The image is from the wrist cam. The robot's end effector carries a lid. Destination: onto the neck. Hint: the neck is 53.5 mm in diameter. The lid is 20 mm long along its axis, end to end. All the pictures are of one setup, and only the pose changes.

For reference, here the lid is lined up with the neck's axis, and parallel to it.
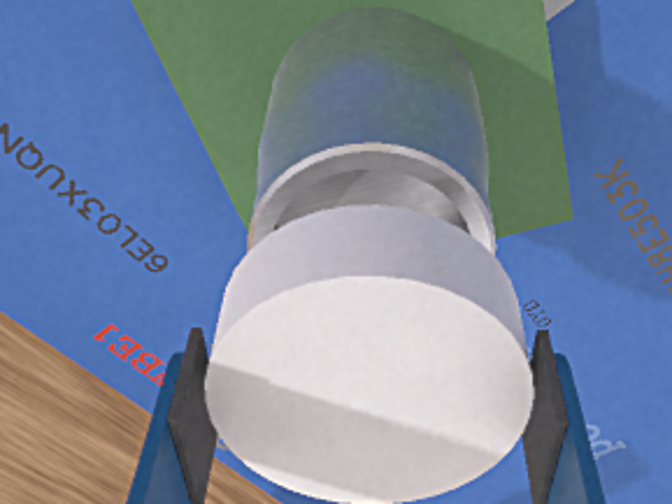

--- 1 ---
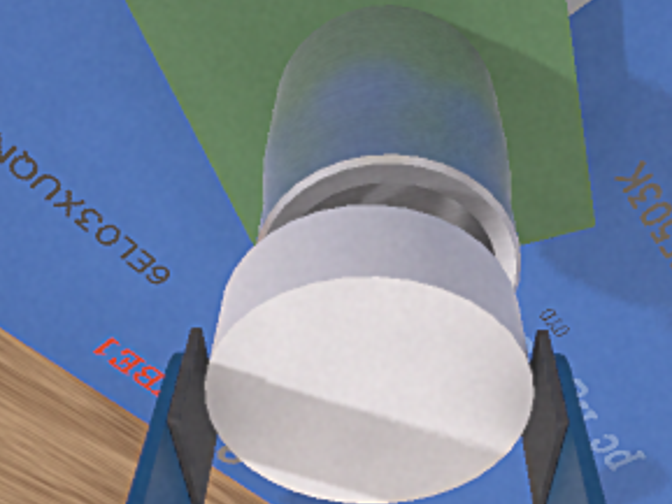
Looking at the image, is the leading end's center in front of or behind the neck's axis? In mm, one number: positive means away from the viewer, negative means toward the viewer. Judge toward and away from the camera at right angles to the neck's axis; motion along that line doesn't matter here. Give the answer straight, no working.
4.1
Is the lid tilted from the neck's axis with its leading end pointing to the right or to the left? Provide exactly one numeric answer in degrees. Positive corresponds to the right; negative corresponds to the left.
0
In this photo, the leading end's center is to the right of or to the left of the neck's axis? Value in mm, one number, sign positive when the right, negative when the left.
-3.4
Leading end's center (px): (370, 333)

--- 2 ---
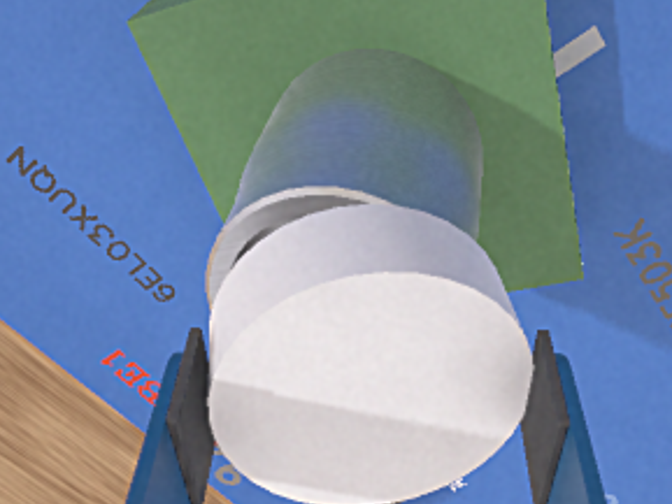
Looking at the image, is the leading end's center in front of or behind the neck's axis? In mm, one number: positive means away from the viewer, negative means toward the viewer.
-2.0
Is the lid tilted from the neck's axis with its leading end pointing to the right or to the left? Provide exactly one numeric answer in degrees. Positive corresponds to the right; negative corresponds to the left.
-15
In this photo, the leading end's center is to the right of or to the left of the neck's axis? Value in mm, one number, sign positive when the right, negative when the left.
6.3
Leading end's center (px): (359, 335)

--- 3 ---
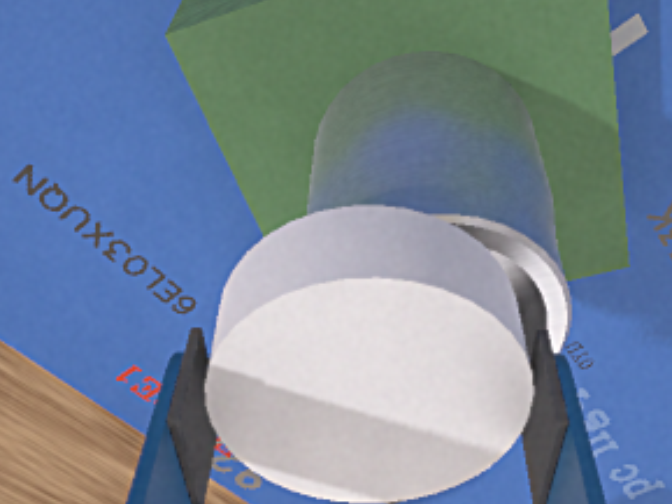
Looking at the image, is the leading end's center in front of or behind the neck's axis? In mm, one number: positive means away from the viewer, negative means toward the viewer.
-3.3
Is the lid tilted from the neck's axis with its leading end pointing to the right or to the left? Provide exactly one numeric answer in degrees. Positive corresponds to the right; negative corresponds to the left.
-1
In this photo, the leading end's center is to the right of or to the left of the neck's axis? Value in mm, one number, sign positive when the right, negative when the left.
-13.3
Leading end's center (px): (368, 333)

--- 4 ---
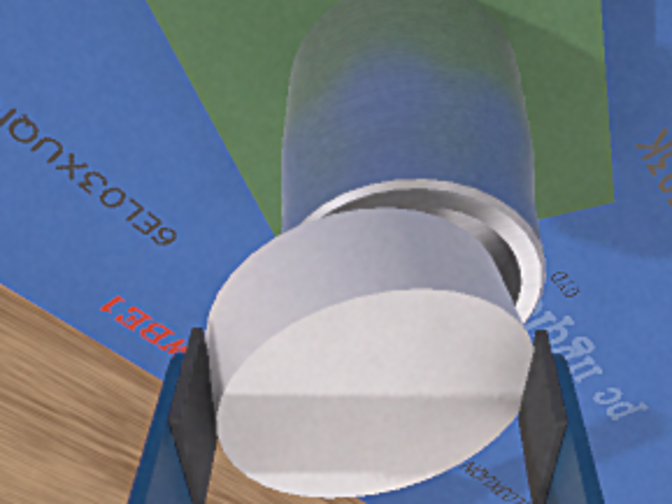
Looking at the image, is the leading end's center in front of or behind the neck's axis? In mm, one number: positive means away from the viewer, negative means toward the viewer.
0.1
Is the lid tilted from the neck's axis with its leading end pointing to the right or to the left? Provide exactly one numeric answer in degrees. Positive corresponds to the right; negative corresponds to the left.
-13
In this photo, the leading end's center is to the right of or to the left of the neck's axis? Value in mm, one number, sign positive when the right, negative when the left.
-10.6
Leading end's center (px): (357, 330)

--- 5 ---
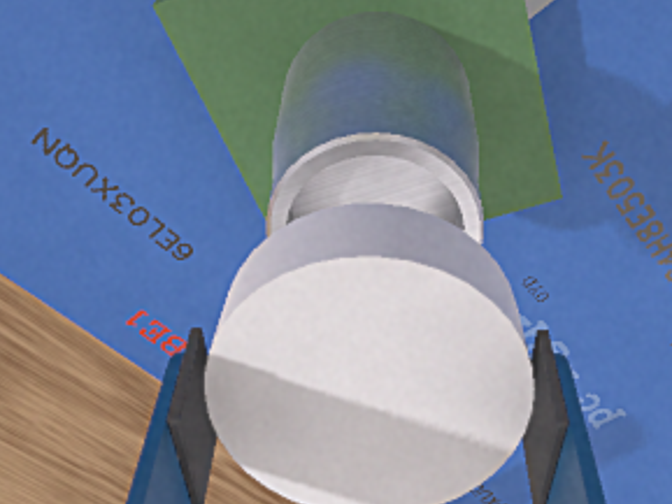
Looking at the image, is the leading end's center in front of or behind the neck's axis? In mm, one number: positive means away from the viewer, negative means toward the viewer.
-8.3
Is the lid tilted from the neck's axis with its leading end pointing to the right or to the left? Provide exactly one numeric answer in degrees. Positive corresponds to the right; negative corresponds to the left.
1
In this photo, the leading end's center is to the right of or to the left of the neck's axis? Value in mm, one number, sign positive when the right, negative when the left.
-0.5
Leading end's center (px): (371, 341)

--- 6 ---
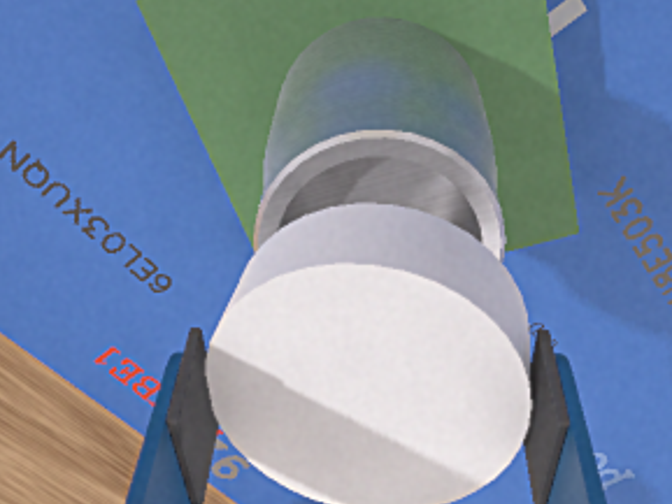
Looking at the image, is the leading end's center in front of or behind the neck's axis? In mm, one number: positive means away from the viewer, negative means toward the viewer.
5.0
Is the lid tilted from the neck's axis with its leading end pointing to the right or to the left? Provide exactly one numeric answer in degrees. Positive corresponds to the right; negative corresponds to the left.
7
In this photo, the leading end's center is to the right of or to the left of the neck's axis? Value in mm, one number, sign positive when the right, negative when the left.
0.1
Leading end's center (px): (379, 338)

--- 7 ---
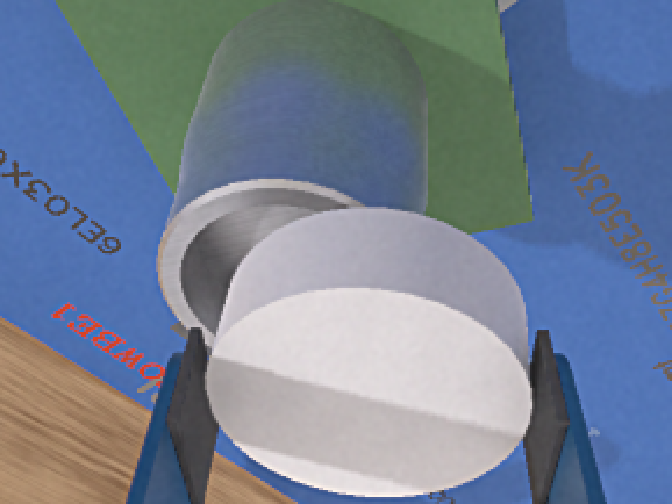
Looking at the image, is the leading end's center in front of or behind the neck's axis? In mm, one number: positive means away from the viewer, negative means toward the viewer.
-3.6
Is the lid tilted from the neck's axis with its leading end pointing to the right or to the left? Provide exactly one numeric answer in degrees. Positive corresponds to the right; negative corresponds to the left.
2
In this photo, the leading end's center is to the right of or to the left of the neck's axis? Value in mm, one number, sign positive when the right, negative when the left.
18.0
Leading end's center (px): (375, 330)
